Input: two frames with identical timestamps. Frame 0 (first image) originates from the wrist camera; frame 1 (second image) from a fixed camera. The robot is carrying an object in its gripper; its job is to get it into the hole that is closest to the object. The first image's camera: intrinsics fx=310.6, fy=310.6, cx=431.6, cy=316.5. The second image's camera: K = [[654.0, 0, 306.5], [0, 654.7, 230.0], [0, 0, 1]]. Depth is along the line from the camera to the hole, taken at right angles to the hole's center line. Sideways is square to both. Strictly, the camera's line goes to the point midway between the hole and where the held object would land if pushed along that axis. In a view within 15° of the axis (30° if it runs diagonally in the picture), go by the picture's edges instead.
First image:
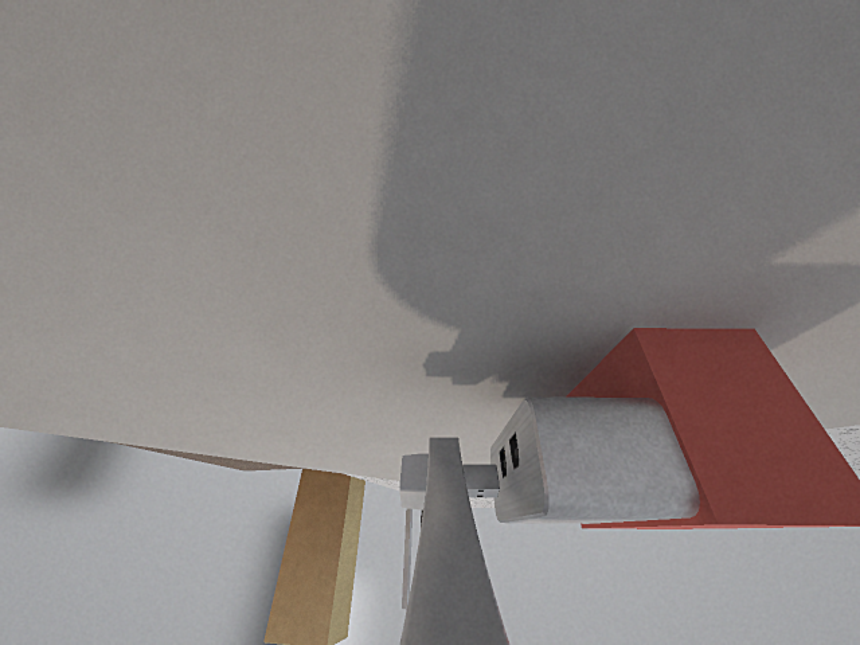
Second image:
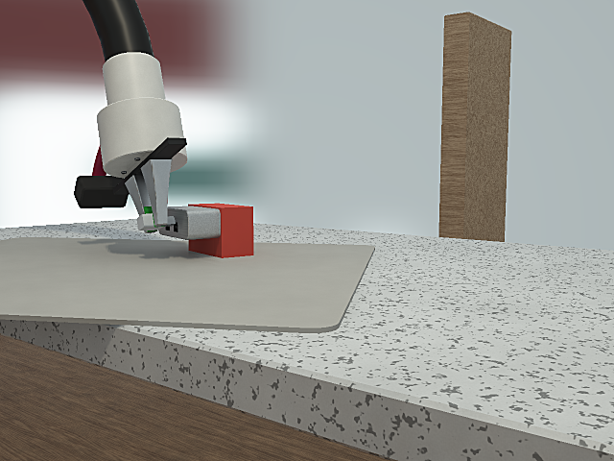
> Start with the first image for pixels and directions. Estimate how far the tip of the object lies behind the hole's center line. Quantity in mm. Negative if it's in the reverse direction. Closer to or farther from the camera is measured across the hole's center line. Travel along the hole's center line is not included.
0

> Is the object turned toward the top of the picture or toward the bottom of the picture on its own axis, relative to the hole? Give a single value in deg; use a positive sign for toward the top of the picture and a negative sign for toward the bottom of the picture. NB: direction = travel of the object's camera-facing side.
19.6

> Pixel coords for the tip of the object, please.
(496, 482)

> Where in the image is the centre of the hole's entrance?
(503, 462)

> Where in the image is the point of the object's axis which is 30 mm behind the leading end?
(403, 481)

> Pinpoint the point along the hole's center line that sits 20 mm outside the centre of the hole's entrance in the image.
(442, 462)

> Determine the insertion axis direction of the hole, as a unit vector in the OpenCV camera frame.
[1.00, 0.01, 0.00]

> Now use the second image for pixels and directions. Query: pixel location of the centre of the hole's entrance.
(175, 227)

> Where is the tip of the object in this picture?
(173, 220)

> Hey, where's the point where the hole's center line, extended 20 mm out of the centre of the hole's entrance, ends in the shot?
(154, 228)

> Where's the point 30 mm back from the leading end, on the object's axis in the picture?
(140, 222)

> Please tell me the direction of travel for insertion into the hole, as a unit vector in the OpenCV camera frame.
[0.81, -0.05, 0.59]

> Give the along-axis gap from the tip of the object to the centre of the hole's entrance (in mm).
3 mm

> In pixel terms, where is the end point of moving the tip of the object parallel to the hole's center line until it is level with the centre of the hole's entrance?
(176, 220)

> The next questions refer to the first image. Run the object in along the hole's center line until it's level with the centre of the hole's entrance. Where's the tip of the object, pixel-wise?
(504, 482)
